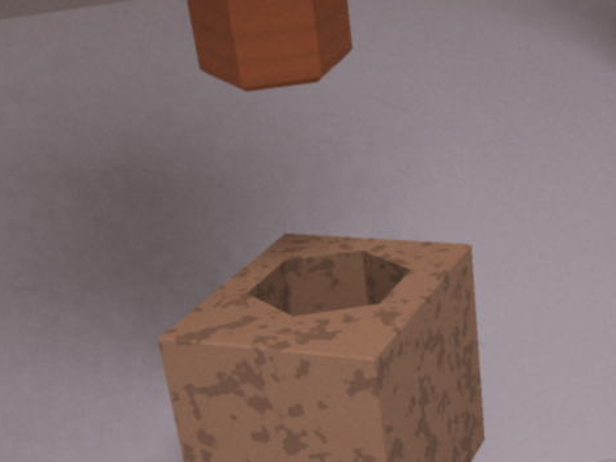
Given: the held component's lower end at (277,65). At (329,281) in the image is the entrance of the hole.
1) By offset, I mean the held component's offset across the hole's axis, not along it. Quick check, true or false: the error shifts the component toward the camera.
False
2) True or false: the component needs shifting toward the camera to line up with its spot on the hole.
True
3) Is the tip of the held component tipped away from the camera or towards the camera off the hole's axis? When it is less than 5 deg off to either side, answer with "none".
away
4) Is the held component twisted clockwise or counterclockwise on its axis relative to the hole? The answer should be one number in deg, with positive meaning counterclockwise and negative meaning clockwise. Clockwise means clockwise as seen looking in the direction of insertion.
0
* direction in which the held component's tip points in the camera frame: [0.07, 0.81, 0.58]
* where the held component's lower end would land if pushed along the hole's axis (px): (307,276)
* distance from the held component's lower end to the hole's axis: 5.3 mm
